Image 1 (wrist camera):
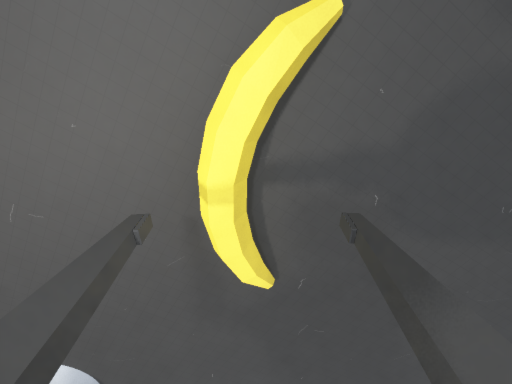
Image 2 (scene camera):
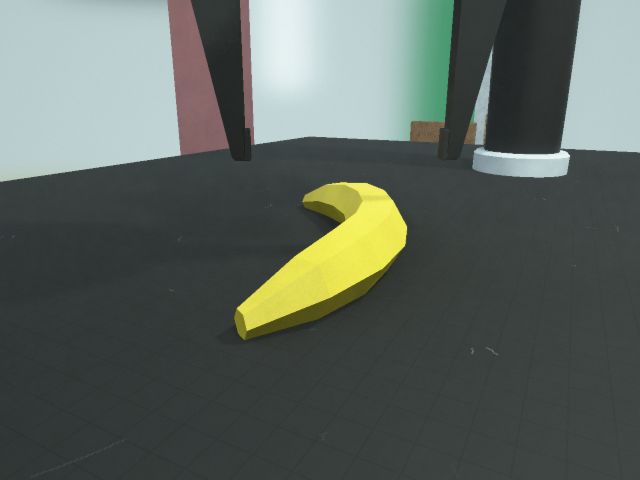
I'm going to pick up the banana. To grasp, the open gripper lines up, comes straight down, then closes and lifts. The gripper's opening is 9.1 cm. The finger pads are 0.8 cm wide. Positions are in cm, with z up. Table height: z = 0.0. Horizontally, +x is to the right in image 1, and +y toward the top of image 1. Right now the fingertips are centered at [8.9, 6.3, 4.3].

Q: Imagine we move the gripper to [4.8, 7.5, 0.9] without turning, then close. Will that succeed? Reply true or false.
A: true

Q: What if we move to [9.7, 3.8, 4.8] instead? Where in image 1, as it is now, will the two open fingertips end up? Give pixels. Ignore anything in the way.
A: [173, 266] and [351, 265]

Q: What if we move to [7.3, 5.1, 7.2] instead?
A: [92, 286] and [319, 284]
